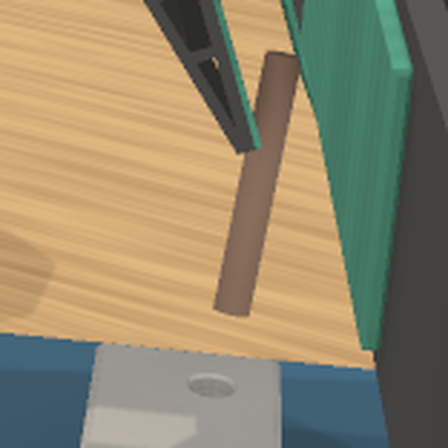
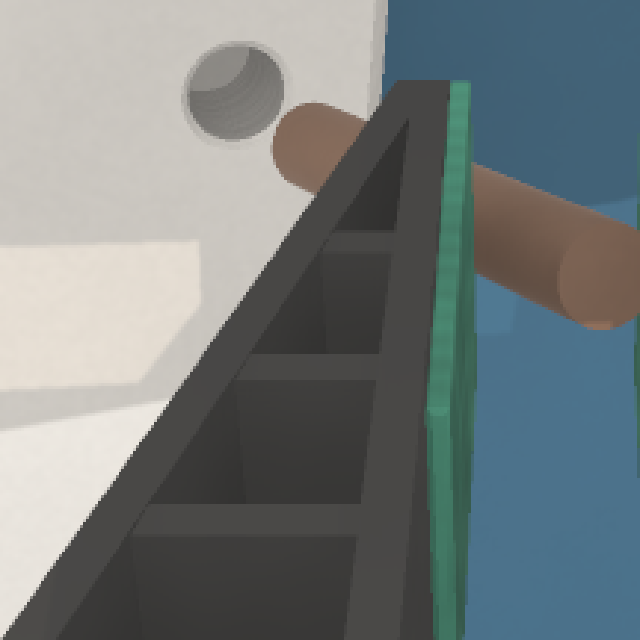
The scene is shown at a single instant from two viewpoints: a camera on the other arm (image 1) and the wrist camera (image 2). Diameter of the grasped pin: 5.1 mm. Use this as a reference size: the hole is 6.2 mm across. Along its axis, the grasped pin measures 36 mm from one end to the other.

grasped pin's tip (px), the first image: (231, 311)
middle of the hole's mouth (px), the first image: (211, 385)
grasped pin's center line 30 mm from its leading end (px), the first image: (274, 99)
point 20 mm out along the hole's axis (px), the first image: (223, 252)
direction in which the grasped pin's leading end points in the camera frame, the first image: [-0.19, 0.98, 0.12]
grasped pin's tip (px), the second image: (312, 145)
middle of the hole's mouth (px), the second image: (238, 95)
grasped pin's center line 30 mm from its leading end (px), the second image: (545, 249)
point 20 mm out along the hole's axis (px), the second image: (322, 213)
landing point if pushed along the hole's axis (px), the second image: (266, 84)
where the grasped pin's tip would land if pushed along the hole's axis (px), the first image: (224, 384)

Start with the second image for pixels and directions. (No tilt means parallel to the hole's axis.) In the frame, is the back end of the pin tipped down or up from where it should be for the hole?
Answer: up

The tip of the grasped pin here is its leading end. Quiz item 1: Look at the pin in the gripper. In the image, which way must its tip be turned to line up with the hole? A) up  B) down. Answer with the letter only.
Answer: A

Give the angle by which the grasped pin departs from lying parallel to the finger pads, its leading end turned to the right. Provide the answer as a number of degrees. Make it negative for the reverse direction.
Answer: -27

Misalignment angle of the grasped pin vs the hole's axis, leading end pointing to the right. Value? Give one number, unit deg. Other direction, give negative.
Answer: -7

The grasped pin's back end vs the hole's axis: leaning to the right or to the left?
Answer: right

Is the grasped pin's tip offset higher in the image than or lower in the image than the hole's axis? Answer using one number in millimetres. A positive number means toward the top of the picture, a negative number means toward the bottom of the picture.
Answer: +1

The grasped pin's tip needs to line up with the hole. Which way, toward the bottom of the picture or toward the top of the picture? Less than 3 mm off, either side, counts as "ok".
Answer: ok
